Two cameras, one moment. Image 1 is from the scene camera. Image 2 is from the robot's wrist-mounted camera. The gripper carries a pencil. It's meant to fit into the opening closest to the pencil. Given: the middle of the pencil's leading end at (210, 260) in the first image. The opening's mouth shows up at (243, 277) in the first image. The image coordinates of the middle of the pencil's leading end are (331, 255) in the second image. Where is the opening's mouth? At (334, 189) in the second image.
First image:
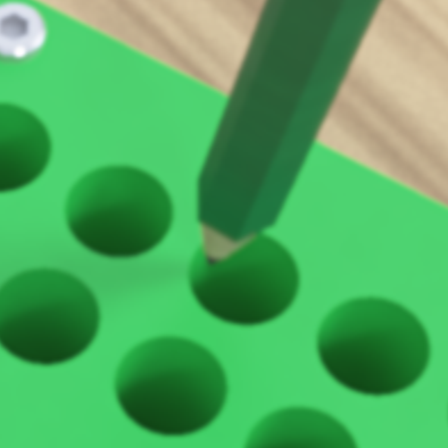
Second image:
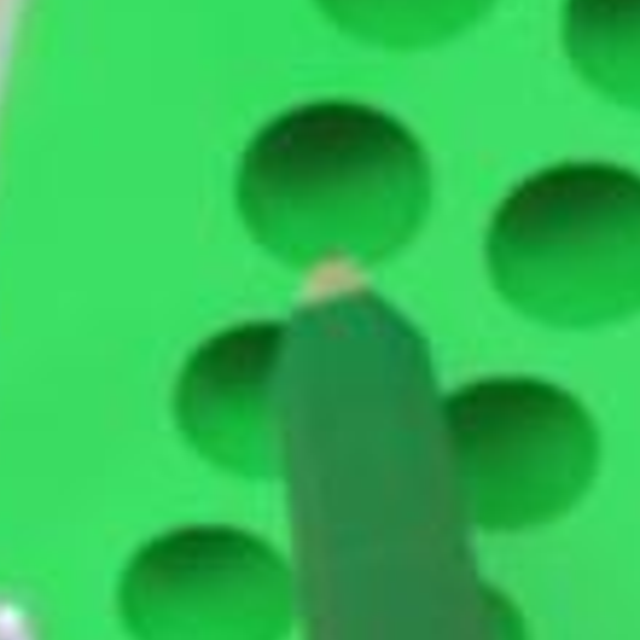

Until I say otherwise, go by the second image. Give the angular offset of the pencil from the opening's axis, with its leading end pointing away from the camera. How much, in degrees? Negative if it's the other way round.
4.2
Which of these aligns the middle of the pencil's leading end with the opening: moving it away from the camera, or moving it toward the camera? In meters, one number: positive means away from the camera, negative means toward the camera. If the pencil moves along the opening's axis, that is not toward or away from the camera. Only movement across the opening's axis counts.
-0.003
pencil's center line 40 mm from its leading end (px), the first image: (306, 36)
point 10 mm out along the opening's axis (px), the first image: (259, 223)
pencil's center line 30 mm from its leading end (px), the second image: (379, 535)
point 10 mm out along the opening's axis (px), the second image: (338, 283)
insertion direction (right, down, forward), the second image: [-0.05, -0.57, 0.82]
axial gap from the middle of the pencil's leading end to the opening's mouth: 0.001 m
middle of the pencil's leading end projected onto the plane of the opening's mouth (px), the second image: (331, 245)
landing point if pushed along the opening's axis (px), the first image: (209, 266)
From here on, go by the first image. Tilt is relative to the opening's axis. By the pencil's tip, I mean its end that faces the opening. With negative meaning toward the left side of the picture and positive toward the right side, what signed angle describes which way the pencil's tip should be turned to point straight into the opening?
+4.3°
